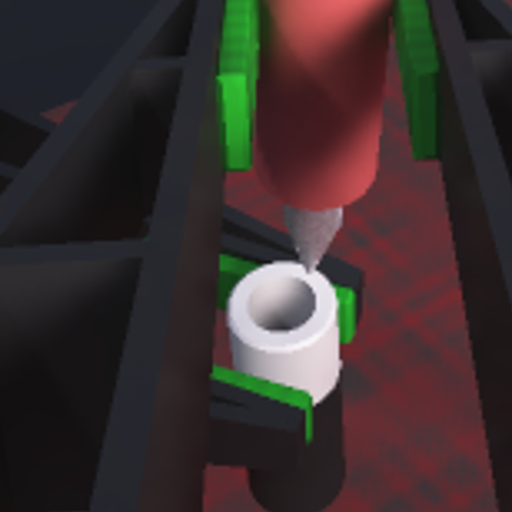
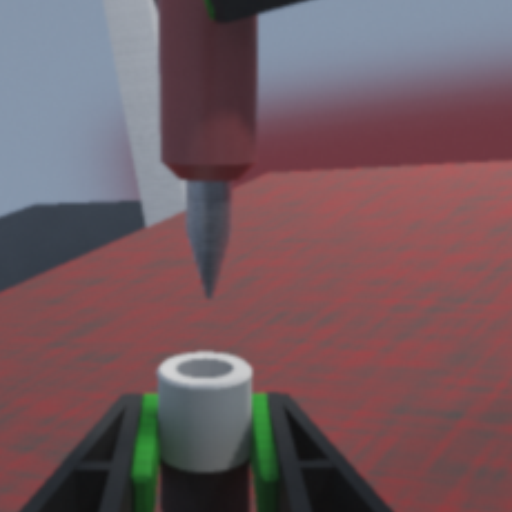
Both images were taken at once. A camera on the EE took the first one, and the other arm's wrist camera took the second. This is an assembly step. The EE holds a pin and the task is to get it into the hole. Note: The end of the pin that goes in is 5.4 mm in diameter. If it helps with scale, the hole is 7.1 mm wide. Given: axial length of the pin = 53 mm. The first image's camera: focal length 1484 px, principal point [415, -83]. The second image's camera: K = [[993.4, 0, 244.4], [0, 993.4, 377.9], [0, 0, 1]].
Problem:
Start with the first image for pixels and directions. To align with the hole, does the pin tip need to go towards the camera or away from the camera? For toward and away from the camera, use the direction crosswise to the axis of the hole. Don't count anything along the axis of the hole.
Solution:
Away

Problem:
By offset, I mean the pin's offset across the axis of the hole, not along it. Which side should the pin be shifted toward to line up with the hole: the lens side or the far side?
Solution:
the far side

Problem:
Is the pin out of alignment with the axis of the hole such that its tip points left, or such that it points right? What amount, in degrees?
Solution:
Left, 4 degrees

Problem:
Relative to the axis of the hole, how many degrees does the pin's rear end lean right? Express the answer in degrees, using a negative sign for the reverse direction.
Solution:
4

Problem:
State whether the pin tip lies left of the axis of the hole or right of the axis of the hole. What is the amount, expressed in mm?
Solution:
Right, 3.0 mm

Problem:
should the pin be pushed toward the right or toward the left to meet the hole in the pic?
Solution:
toward the left

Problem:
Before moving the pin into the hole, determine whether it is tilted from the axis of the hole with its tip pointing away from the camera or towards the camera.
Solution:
Away
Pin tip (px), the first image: [309, 270]
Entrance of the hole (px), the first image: [281, 303]
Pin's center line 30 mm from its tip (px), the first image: [322, 56]
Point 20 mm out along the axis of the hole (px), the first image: [270, 172]
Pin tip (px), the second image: [209, 299]
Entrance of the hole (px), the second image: [204, 368]
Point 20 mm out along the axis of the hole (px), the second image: [203, 200]
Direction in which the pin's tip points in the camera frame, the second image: [-0.01, 0.96, 0.29]
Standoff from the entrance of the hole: 7.5 mm
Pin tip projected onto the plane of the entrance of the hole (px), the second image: [209, 357]
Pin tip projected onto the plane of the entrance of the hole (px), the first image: [312, 316]

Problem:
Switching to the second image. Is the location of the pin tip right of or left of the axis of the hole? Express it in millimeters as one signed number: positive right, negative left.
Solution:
0.6

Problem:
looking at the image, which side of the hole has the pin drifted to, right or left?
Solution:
right
